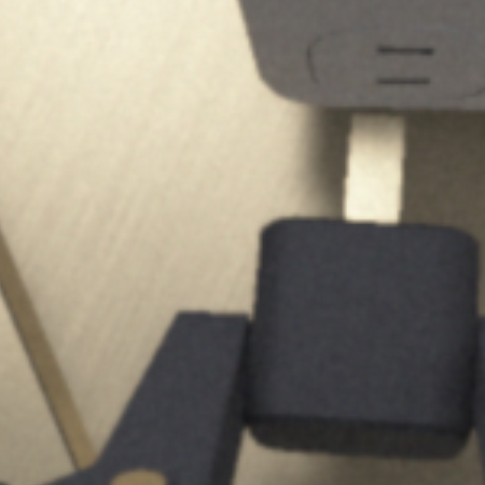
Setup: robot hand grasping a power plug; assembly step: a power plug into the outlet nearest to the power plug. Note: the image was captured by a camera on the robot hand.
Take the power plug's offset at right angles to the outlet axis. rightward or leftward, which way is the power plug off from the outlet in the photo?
leftward
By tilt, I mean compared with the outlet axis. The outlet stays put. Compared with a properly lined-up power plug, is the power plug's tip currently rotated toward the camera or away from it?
The tip is rotated 6° away from the camera.
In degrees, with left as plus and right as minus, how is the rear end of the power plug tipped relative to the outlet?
+2°
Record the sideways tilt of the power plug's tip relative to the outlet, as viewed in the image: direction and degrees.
Right, 2°
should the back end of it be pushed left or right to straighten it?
right
